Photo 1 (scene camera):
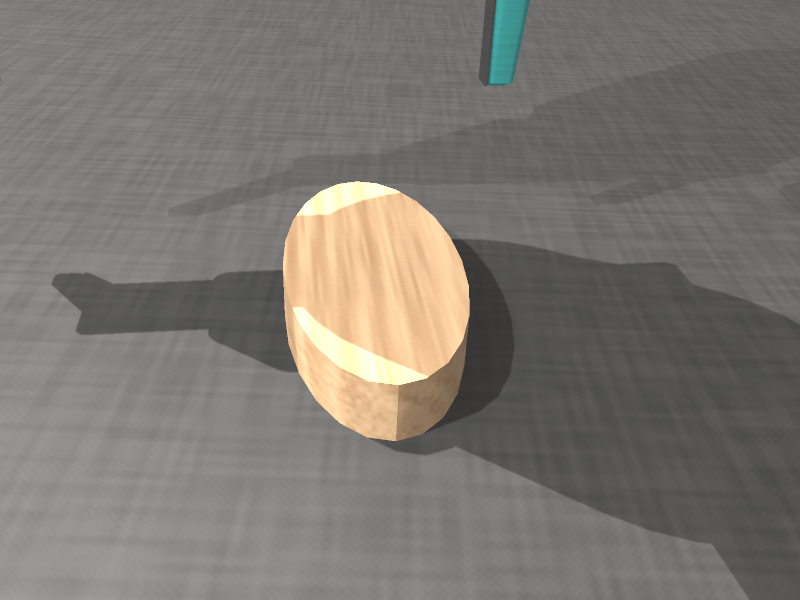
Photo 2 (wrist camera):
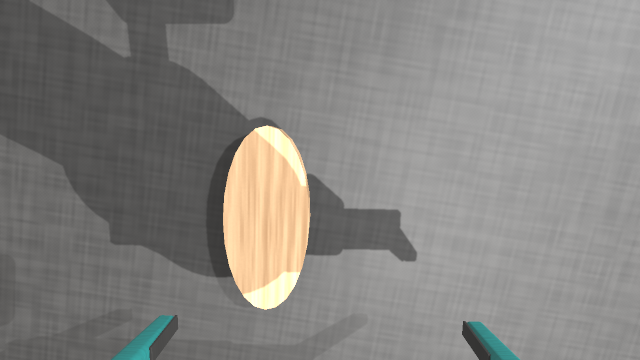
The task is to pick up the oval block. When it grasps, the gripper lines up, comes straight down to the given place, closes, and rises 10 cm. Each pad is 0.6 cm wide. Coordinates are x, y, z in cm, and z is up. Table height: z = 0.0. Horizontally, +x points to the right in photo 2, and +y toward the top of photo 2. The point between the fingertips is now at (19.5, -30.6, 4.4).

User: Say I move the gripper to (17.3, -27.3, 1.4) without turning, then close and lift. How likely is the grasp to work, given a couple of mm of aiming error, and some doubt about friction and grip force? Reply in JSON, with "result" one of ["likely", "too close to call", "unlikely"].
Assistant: {"result": "too close to call"}
